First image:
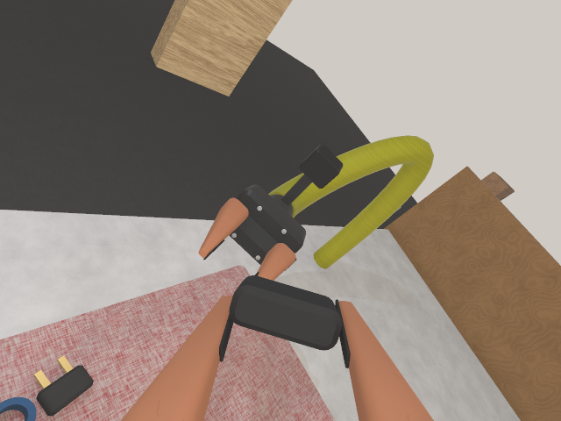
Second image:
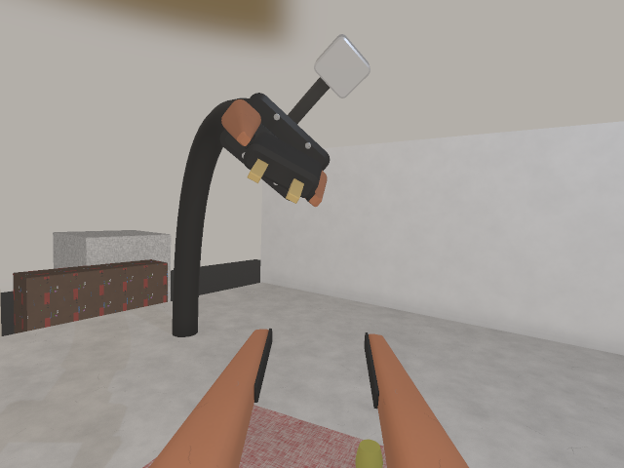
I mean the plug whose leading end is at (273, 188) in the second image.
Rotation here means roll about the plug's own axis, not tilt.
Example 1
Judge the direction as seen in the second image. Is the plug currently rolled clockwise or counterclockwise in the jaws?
counterclockwise
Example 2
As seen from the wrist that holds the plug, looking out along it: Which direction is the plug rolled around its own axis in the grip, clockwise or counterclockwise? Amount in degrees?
clockwise, 14°
